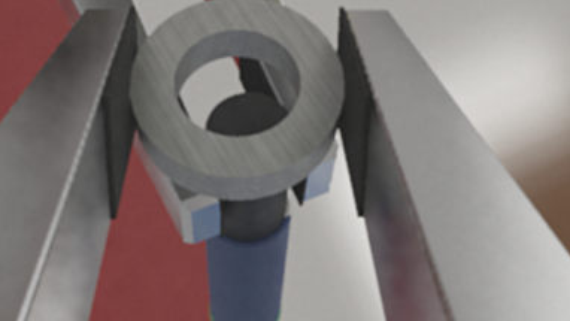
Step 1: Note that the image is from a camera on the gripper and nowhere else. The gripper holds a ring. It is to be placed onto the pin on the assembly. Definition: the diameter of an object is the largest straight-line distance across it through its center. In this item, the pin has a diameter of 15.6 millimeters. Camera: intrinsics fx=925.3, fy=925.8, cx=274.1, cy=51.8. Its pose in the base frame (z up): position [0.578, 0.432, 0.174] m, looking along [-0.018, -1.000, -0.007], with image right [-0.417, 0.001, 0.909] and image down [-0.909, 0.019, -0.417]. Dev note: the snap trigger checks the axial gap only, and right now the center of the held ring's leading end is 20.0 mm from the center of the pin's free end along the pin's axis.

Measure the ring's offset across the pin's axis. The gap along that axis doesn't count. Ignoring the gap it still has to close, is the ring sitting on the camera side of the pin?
Yes
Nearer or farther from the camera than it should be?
nearer
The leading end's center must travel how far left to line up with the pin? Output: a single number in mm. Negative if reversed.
-2
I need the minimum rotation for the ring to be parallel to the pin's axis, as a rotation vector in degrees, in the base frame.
[0, 0, 0]
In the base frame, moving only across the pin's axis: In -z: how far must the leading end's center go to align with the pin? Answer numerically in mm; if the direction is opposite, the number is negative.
-4
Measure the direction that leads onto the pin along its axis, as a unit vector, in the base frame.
[-0.51, -0.81, -0.27]
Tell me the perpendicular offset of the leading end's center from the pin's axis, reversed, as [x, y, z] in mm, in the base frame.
[4.6, -4.3, 4.2]
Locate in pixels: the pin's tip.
[249, 130]
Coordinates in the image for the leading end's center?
[237, 107]
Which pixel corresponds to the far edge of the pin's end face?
[249, 92]
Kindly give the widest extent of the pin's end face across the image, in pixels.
89 px
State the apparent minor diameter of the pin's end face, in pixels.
78 px
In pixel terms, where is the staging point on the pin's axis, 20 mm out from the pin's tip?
[251, 66]
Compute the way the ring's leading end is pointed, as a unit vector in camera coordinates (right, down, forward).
[-0.03, 0.56, 0.83]
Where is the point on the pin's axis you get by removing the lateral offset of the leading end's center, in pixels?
[251, 66]
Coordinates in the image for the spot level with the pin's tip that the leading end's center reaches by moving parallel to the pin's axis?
[237, 168]
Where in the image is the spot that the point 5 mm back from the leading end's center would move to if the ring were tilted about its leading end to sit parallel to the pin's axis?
[237, 89]
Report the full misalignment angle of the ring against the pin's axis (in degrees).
0°
